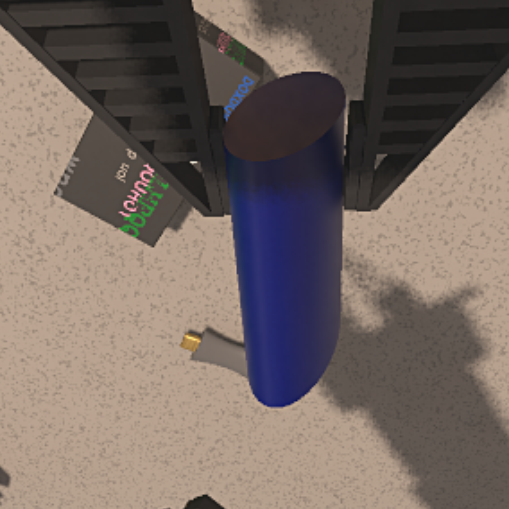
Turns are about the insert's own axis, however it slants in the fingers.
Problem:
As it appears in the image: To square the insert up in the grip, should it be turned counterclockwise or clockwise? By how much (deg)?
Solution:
14 degrees counterclockwise

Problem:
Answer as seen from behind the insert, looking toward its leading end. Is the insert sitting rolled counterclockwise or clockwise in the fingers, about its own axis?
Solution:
clockwise

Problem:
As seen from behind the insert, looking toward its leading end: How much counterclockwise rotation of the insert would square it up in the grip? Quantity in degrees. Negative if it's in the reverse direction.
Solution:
14
